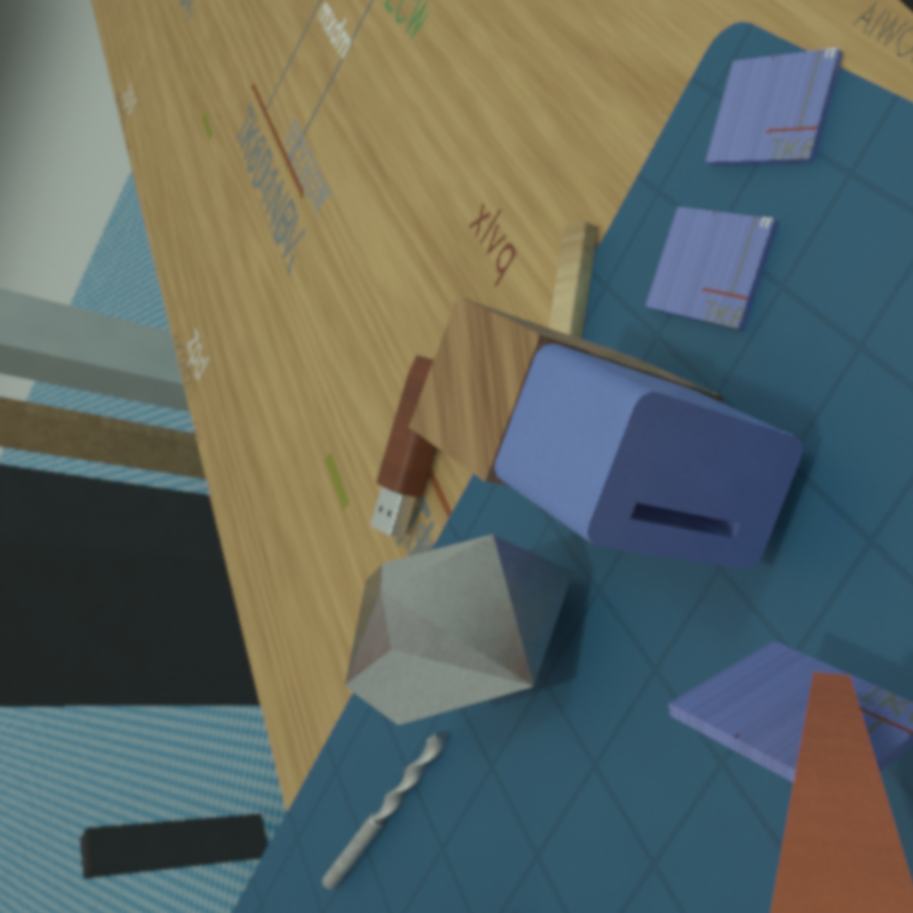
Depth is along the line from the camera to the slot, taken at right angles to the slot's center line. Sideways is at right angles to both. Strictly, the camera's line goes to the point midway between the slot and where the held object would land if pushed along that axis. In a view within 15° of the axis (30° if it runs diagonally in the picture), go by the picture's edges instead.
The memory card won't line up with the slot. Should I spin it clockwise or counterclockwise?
Spin it 24° clockwise.
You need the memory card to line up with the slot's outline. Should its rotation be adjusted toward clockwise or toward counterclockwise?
It should be adjusted toward clockwise.
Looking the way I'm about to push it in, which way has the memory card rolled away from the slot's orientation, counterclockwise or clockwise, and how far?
Counterclockwise, 24°.
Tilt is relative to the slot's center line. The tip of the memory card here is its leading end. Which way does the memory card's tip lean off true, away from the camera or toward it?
Toward
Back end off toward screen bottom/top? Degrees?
Toward screen top, 8°
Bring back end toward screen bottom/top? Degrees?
Toward screen bottom, 8°
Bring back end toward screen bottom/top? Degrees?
Toward screen bottom, 8°
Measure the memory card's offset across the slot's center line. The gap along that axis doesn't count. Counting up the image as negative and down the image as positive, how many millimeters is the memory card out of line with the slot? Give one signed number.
+17.5 mm
